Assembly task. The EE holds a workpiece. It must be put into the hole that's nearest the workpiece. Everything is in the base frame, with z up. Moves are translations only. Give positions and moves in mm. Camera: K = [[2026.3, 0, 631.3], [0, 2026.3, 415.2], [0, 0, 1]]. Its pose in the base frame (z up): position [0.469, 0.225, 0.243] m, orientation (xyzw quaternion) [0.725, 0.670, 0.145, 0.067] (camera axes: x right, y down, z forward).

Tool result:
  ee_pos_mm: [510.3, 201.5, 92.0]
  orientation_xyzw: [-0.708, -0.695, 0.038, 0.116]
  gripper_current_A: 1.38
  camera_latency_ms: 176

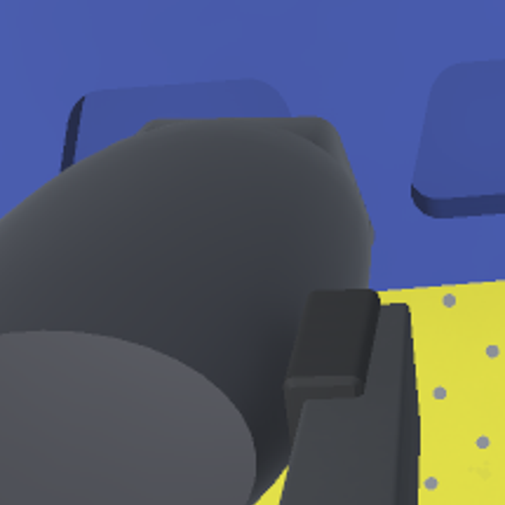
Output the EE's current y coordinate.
201.5
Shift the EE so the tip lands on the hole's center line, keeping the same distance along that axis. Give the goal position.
[510.7, 193.8, 92.0]
